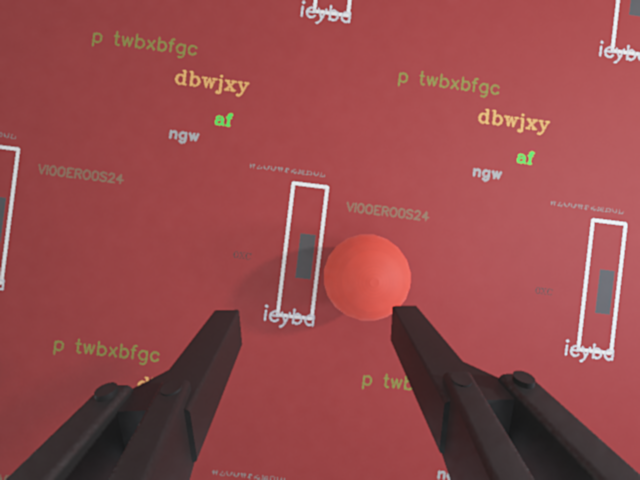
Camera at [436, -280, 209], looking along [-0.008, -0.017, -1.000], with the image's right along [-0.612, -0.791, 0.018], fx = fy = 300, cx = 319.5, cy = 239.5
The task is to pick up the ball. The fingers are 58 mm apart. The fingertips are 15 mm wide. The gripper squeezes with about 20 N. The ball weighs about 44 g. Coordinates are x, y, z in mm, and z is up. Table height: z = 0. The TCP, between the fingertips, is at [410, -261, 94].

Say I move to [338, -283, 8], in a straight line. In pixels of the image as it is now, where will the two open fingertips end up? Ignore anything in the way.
[363, 353] and [449, 351]

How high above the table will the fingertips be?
8 mm

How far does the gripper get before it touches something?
All the way

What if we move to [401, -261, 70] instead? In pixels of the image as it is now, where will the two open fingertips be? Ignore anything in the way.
[264, 327] and [389, 324]

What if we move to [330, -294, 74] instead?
[417, 410] and [544, 406]

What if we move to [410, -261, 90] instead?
[243, 325] and [389, 321]

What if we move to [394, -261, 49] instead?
[279, 327] and [388, 324]

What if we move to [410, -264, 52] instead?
[265, 301] and [375, 298]
